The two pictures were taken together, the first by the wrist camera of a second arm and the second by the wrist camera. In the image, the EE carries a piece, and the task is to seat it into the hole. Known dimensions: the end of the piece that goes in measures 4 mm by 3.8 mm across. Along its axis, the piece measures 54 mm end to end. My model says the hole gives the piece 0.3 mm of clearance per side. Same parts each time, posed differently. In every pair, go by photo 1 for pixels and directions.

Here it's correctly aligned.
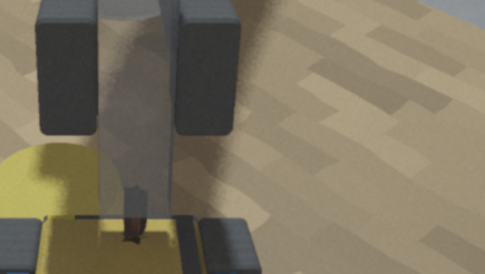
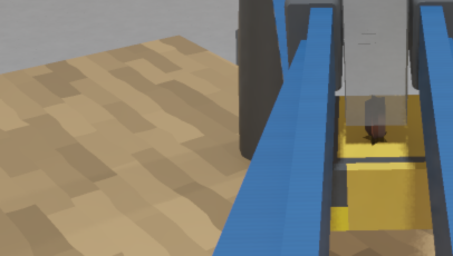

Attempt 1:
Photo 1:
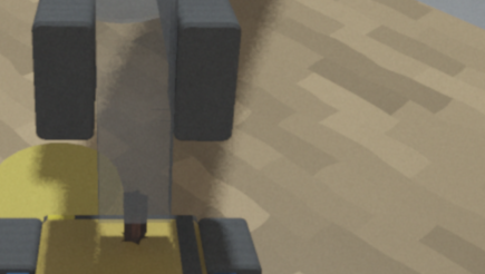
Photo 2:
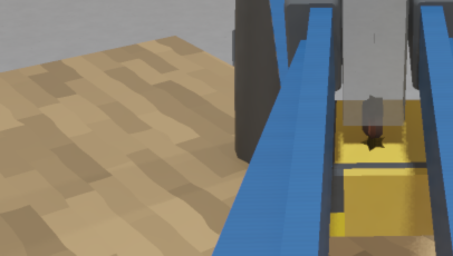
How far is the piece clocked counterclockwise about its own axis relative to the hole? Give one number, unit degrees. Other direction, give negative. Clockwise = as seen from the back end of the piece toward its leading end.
0

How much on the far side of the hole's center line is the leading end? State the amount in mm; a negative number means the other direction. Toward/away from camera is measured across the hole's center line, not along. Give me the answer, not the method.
-1

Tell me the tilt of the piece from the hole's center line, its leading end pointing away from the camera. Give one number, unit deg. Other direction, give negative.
0

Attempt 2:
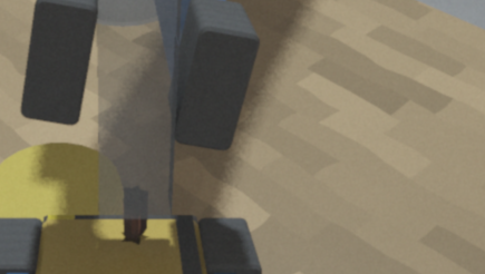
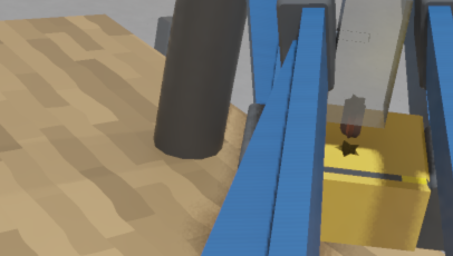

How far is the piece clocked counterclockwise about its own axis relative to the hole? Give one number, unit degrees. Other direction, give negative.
1

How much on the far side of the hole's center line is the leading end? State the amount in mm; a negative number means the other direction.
-2

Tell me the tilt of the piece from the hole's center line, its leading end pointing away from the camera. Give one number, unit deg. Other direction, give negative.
0
